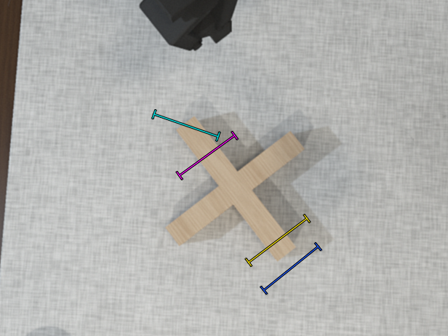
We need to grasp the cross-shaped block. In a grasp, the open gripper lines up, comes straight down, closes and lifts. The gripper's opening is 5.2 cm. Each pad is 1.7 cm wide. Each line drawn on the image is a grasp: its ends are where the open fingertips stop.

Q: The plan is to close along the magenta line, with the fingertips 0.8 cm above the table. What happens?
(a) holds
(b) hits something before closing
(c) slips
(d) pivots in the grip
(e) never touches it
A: a
